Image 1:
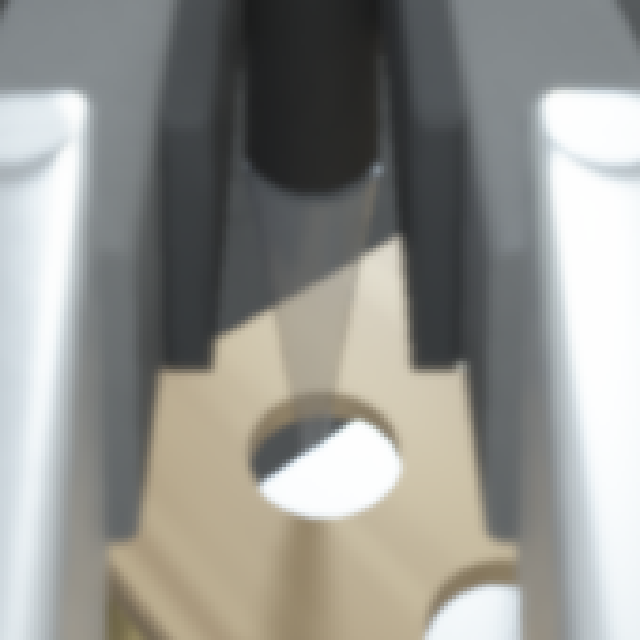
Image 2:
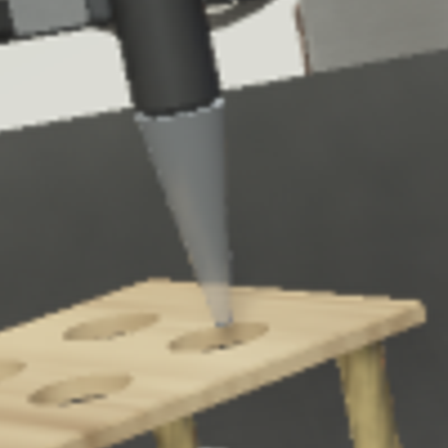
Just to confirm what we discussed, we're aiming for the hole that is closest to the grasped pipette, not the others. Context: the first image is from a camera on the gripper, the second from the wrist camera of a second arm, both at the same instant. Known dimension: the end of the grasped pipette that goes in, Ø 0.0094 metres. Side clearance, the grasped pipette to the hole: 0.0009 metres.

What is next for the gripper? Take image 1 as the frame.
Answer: Shift the grasped pipette 0.08 cm to the right and 0.06 cm further from the camera. Then guide it straight in.

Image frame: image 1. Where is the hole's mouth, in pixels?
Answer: (323, 449)

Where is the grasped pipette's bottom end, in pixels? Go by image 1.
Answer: (312, 443)

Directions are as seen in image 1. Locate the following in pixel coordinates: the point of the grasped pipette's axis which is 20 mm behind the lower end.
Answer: (312, 198)

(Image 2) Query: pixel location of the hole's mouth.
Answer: (218, 337)

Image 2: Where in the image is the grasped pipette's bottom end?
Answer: (223, 323)

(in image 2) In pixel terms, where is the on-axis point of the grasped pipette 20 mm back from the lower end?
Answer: (185, 136)

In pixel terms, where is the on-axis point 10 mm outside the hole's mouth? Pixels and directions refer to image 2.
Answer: (199, 245)

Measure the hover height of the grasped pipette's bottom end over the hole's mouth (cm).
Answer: 0.12

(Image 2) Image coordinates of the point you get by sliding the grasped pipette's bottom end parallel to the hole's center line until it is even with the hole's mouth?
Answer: (226, 334)

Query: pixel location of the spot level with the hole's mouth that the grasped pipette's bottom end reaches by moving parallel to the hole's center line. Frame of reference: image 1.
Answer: (312, 457)
